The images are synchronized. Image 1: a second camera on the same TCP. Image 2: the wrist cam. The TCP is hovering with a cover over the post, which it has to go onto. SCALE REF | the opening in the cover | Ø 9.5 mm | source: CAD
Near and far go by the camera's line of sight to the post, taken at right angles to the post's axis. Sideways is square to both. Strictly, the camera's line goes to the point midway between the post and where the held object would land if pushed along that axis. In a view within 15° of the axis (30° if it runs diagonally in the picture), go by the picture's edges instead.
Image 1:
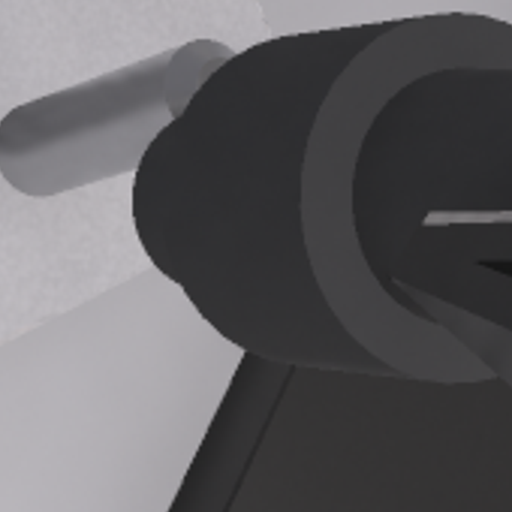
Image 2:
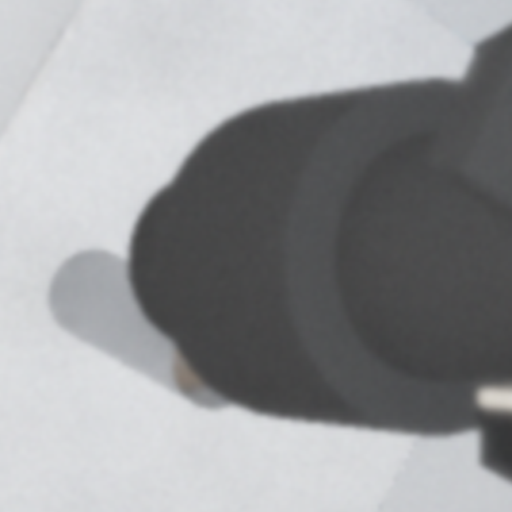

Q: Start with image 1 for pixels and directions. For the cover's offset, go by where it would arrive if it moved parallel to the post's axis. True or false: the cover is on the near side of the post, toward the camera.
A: True
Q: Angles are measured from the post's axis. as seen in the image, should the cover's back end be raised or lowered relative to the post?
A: it should be raised.
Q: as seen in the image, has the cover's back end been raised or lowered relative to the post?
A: it's been lowered.
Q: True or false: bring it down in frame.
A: False
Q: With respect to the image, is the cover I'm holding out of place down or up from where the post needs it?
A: down
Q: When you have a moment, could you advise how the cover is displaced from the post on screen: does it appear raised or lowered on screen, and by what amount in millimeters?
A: Lowered, 8.9 mm
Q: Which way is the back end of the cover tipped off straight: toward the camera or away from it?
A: The back end is tipped toward the camera.
